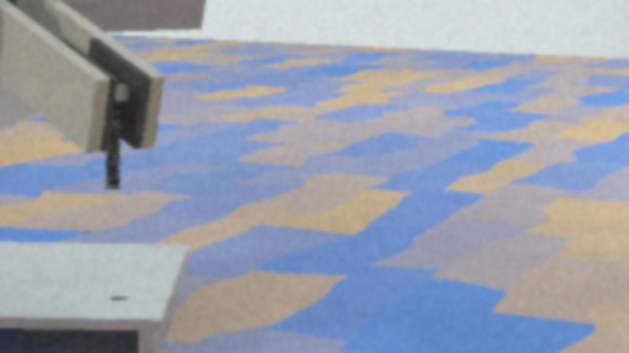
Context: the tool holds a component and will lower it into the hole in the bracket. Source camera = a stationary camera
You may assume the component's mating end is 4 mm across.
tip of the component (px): (112, 190)
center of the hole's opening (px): (118, 298)
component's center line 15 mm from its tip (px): (113, 118)
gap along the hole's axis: 23.9 mm
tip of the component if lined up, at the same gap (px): (118, 187)
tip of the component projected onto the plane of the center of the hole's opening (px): (113, 302)
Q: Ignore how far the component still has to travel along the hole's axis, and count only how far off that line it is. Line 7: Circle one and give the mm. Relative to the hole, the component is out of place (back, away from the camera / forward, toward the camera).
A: Forward, toward the camera, 3.6 mm
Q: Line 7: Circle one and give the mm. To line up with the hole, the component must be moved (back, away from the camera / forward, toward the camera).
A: Back, away from the camera, 3.6 mm
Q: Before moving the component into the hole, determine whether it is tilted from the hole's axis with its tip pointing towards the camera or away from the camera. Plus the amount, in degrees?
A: towards, 8.4 degrees
